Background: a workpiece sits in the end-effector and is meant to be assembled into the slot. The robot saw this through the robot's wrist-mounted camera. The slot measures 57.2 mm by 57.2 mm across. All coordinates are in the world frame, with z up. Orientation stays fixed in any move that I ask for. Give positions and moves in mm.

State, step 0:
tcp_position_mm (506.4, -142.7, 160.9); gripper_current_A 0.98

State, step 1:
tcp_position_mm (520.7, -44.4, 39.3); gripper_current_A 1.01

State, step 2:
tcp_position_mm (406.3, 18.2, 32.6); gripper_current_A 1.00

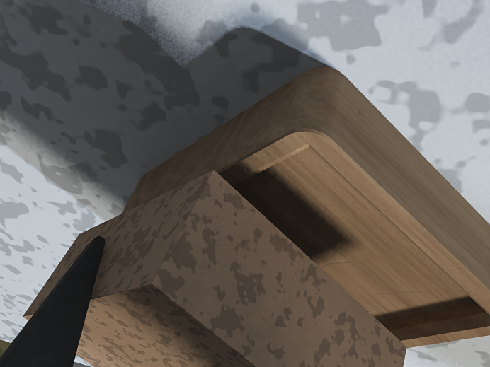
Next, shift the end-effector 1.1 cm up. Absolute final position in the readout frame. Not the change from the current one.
(406.3, 18.2, 43.6)
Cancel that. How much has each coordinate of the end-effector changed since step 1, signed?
(-114.4, 62.6, -6.7)
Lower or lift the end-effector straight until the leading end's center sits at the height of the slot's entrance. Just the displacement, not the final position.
(0.0, 0.0, -6.7)
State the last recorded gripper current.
1.00 A
